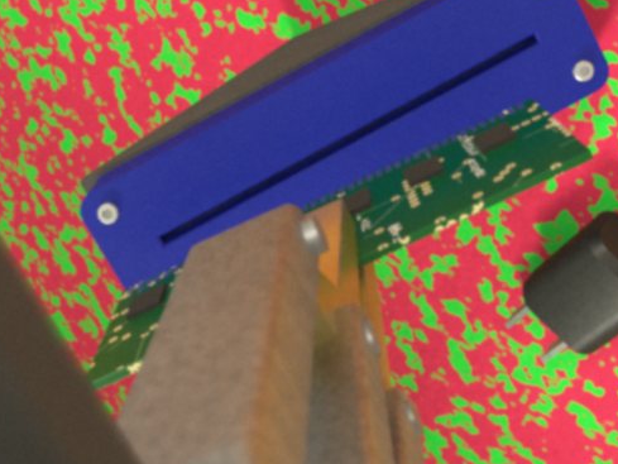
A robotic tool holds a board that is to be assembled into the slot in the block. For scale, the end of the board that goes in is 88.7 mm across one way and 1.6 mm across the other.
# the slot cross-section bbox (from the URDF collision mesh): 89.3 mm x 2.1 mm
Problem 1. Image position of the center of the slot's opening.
[348, 140]

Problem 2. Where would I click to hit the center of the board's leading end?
[326, 198]

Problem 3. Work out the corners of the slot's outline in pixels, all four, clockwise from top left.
[166, 233], [527, 37], [532, 46], [171, 242]

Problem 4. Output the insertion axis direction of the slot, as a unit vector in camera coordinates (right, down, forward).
[-0.07, -0.15, 0.99]

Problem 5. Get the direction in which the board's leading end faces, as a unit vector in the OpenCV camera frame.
[-0.03, -0.20, 0.98]

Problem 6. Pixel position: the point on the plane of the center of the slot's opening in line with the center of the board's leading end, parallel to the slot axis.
[322, 182]

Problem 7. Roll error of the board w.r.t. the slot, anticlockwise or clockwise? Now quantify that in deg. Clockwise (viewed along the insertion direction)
clockwise, 2°

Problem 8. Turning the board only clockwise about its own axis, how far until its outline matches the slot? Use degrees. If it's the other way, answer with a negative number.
-2

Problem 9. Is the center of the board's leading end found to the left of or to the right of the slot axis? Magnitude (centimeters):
left, 0.55 cm

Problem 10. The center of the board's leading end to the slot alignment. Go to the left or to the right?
right

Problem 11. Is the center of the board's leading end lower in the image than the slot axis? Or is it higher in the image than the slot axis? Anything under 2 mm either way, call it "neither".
lower

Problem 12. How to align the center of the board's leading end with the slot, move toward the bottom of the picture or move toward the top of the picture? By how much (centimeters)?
up, 0.89 cm

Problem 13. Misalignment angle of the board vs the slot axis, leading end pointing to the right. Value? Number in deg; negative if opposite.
2

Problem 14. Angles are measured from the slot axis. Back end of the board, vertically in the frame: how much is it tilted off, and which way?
3°, down

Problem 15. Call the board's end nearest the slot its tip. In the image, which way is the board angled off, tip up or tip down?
Tip up
